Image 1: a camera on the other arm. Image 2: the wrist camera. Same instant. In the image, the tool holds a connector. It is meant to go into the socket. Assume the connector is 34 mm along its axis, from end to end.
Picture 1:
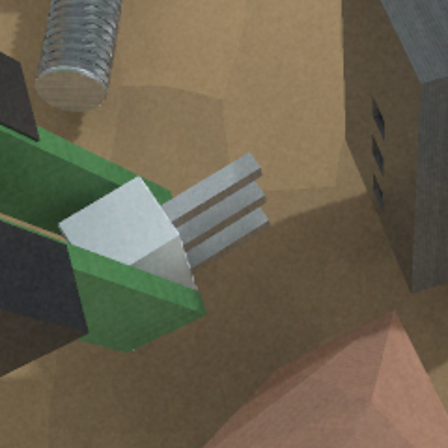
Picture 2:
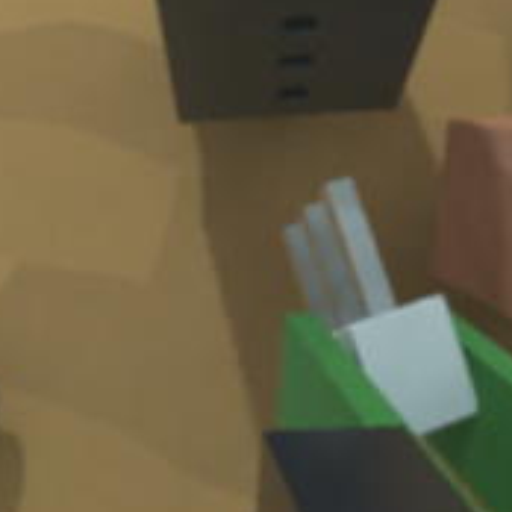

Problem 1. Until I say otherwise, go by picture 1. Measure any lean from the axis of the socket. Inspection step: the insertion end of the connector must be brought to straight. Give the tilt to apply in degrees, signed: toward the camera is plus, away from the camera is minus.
4°
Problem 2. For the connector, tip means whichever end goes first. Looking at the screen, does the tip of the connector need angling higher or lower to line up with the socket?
Lower
